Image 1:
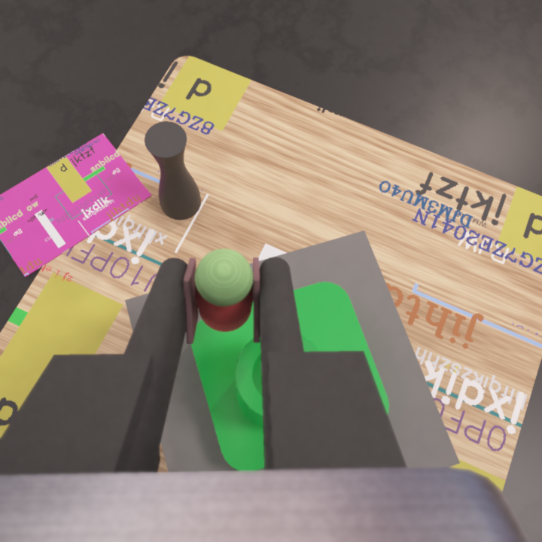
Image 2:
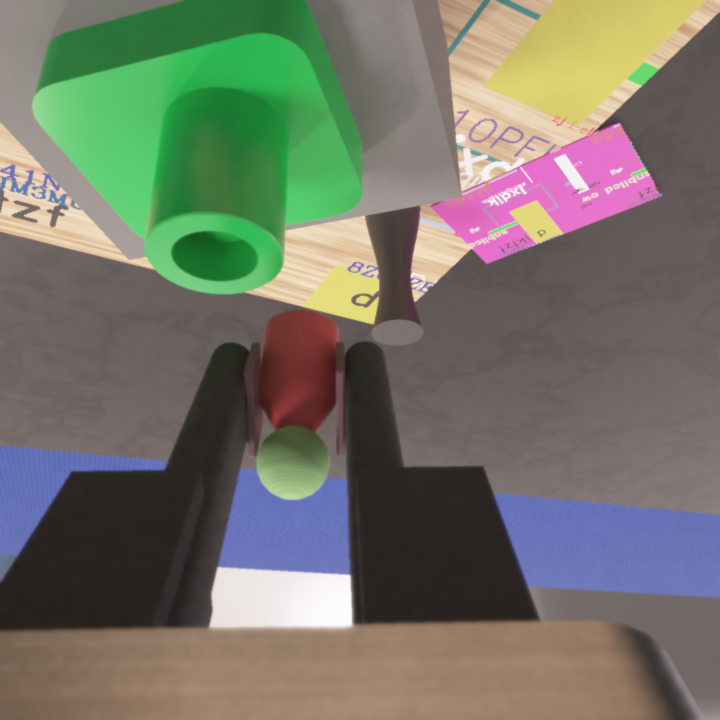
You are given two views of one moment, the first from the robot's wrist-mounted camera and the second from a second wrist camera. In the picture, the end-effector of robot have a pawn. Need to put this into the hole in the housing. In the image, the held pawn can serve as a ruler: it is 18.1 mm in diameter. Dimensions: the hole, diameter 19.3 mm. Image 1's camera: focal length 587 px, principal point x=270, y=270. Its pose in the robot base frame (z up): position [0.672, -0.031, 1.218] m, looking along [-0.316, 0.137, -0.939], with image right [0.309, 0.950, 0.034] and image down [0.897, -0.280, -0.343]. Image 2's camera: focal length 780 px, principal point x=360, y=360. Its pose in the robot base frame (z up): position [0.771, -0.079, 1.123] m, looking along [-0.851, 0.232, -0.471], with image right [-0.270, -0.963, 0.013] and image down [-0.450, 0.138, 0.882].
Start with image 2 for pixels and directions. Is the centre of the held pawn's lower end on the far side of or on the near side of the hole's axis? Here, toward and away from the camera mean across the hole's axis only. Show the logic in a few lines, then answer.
Leading end at x=301, y=329, hole at x=215, y=257
Gap along the axis ≈ 5.8 mm
Pushed straight in, it lands at x=302, y=310
Its miss has a component of 46.5 px to the far side
Scale that way ≈ 2.33 px/mm
Offset = 46.5 / 2.33 = 20.0 mm
Answer: far side
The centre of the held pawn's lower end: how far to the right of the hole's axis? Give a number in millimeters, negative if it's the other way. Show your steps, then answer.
Leading end at x=301, y=329, hole at x=215, y=257
Gap along the axis ≈ 5.8 mm
Pushed straight in, it lands at x=302, y=310
Its miss has a component of 89.9 px right
Scale that way ≈ 4.25 px/mm
Offset = 89.9 / 4.25 = 21.2 mm
Answer: 21.2
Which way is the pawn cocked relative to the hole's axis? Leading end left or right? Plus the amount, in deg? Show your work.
Leading end at x=301, y=329
30 mm back along its center line: x=294, y=440
If it were straight, that would be at x=299, y=443
The difference has a component of 4.9 px left
At about 4.4 px/mm, that's 4.9 / 4.4 = 1.1 mm
Its rear end leans asin(1.1 / 30) = 2° that way, so its leading end points right
Answer: 2° right
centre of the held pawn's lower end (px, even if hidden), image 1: x=225, y=305
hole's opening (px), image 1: x=280, y=374
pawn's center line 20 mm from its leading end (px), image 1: x=224, y=291
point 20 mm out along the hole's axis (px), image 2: x=208, y=334
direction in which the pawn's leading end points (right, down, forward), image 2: [0.02, -0.85, 0.53]
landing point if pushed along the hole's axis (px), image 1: x=225, y=310
